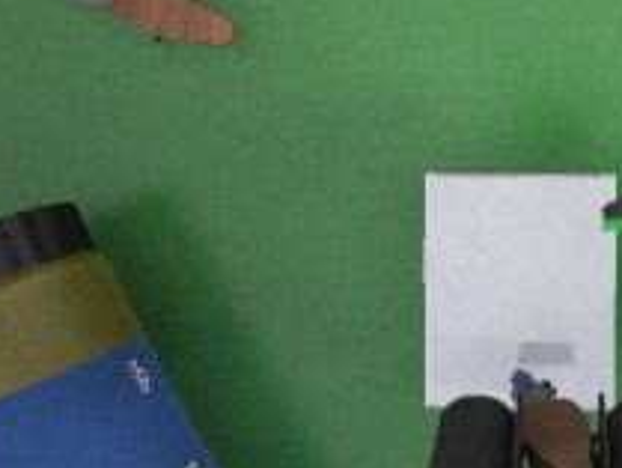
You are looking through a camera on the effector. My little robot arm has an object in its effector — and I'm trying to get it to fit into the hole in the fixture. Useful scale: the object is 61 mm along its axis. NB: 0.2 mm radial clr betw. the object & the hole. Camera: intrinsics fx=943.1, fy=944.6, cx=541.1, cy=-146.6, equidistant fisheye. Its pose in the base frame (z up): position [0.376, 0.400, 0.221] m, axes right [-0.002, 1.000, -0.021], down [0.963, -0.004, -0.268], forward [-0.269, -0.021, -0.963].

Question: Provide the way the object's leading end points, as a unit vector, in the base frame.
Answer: [0.04, -0.17, -0.98]
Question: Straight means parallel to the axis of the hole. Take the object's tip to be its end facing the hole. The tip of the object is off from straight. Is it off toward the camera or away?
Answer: away
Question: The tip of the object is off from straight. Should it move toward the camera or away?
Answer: toward
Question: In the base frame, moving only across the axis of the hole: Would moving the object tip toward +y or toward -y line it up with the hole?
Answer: +y
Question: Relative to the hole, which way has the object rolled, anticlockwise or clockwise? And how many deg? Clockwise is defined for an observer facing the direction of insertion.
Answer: Unclear from this view: somewhere between 10 degrees clockwise and 28 degrees anticlockwise. I'd look again from closer, or from another side.
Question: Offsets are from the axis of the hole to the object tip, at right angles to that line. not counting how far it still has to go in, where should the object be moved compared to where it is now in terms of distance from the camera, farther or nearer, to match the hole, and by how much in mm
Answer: farther, 4 mm
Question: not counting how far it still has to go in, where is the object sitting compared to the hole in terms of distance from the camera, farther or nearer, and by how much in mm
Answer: nearer, 4 mm
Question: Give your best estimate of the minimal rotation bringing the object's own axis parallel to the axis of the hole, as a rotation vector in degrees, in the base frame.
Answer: [10, 2, 0]
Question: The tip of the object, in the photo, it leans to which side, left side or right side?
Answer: left
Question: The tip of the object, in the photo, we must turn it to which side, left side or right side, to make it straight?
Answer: right
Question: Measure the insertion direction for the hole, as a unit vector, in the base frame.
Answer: [0.00, 0.00, -1.00]
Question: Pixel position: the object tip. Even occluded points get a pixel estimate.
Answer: (520, 378)
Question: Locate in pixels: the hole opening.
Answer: (545, 390)
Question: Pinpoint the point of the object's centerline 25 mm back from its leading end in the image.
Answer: (538, 410)
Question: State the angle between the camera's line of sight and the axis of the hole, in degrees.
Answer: 17 degrees
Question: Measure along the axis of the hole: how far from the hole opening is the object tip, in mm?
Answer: 5 mm
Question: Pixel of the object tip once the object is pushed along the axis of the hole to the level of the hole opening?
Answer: (521, 371)
